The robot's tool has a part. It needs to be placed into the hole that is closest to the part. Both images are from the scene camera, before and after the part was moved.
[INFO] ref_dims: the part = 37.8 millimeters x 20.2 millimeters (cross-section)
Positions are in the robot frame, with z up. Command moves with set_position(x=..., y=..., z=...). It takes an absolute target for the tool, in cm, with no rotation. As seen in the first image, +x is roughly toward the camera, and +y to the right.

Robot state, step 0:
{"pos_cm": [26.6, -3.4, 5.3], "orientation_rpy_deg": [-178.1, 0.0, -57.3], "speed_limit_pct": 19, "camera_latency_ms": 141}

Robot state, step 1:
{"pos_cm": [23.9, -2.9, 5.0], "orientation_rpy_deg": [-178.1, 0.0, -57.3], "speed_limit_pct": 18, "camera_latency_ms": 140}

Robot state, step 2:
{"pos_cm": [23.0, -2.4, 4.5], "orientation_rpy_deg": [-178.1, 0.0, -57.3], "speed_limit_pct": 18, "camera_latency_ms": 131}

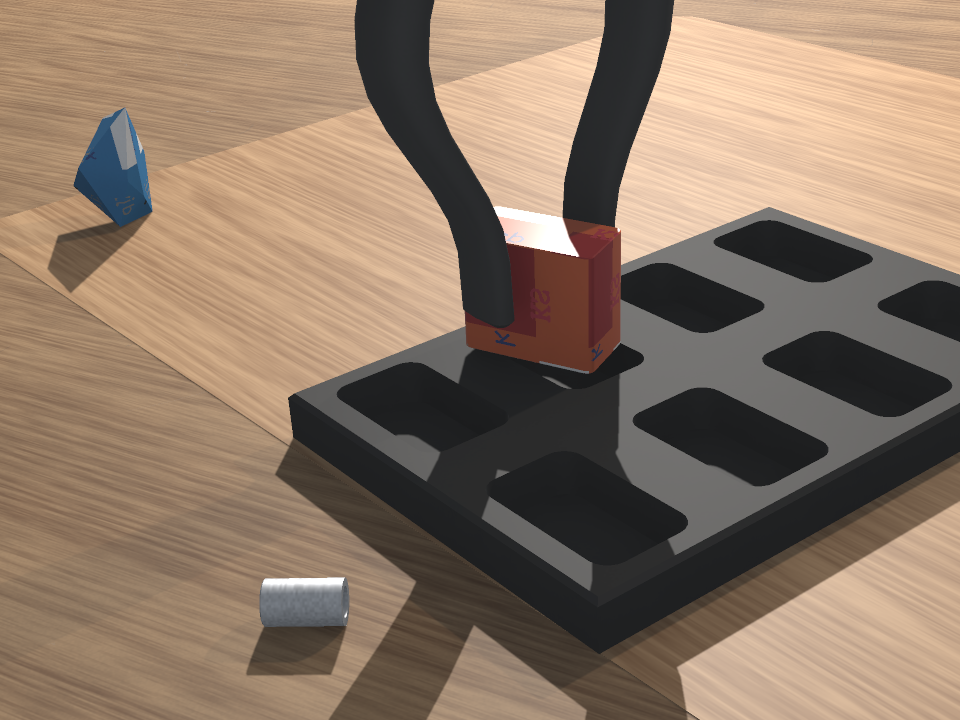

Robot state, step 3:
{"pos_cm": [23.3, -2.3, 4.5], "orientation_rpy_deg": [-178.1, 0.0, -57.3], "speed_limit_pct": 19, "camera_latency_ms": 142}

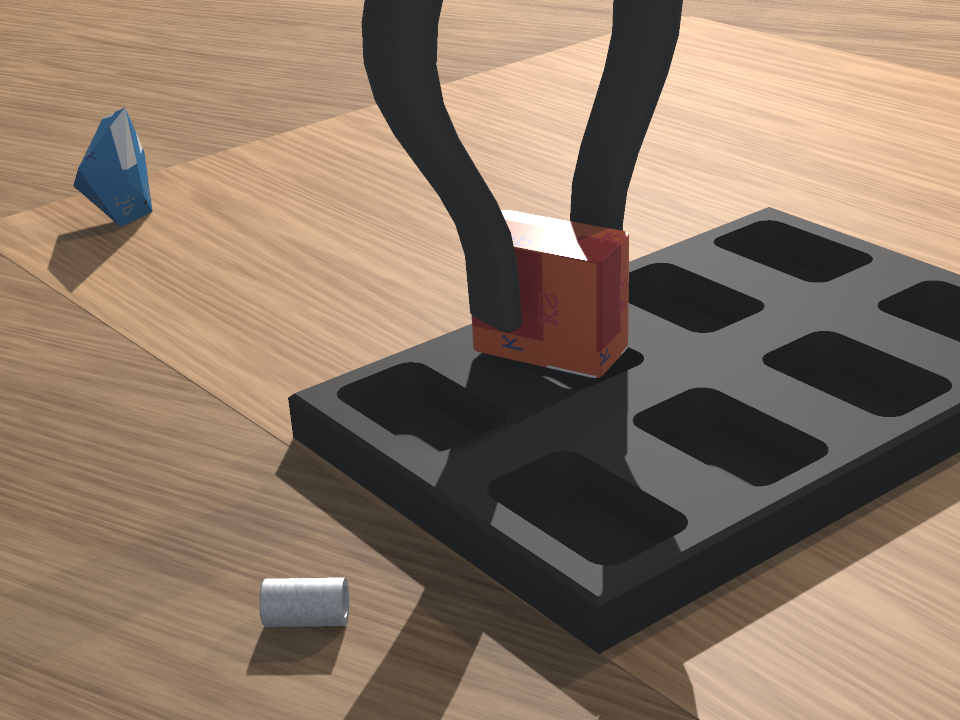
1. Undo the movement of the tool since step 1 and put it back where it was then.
set_position(x=23.9, y=-2.9, z=5.0)
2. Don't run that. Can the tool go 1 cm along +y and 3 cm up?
set_position(x=23.3, y=-1.3, z=7.5)
